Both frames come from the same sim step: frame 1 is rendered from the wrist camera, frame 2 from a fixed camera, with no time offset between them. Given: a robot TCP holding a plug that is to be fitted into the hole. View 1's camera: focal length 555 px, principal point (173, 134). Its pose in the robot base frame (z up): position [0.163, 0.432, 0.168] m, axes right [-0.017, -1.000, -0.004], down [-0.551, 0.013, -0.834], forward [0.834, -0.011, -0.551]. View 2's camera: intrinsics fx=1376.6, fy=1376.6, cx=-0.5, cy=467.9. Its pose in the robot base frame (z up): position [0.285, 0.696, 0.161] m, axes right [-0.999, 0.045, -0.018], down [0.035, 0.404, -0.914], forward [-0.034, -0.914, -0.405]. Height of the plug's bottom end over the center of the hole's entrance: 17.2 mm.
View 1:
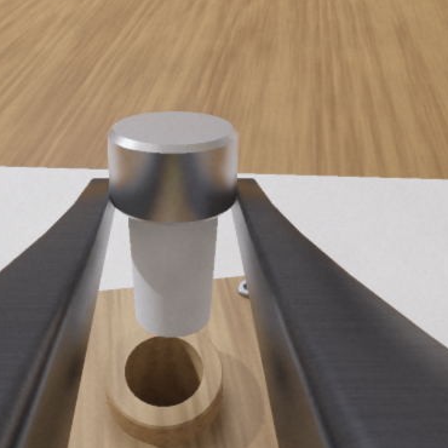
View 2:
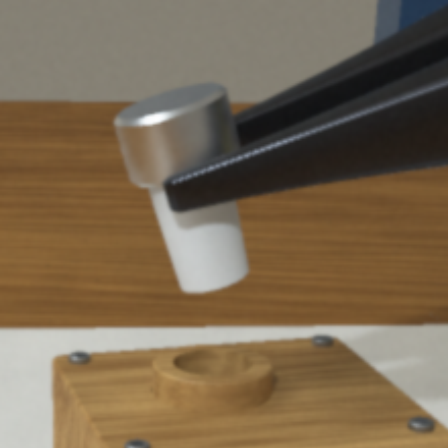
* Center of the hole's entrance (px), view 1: (164, 369)
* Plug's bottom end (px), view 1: (173, 313)
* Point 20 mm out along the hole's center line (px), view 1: (162, 303)
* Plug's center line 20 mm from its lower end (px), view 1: (173, 216)
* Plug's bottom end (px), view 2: (214, 278)
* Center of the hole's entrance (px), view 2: (212, 362)
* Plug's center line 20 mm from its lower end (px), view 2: (190, 183)
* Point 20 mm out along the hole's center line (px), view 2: (217, 267)
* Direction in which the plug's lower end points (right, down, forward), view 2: [0.30, 0.87, 0.39]
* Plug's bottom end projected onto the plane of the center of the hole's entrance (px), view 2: (210, 359)
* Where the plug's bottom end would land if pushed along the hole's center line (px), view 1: (173, 369)
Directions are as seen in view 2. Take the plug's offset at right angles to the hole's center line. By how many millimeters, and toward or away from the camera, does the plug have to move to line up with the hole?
2 mm toward the camera.
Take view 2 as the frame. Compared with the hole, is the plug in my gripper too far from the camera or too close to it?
It's too far from the camera.
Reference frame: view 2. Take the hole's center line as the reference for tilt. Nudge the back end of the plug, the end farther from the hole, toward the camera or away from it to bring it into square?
Away from it
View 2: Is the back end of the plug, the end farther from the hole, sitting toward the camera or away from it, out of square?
Toward the camera
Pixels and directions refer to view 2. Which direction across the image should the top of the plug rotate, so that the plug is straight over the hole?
Right
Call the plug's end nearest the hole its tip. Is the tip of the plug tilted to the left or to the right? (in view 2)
The tip is tilted to the right.
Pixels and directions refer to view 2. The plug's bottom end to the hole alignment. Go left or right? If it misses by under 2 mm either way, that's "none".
none
